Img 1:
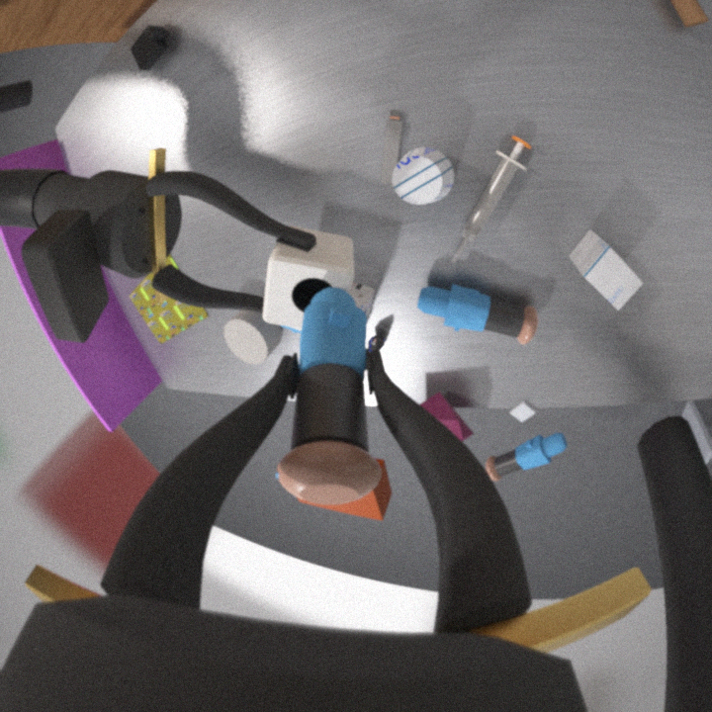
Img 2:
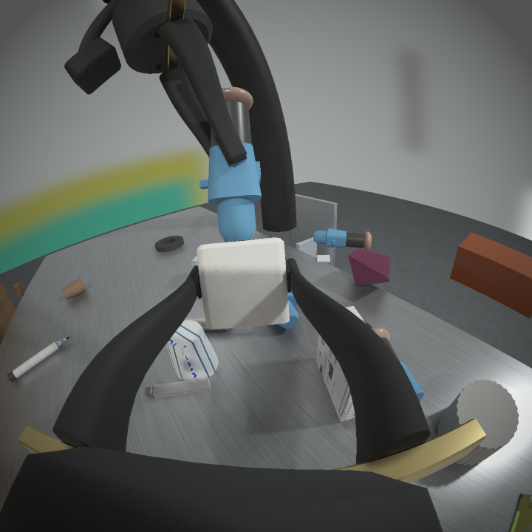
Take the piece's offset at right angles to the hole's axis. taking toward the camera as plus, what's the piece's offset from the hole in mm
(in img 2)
-9.5 mm
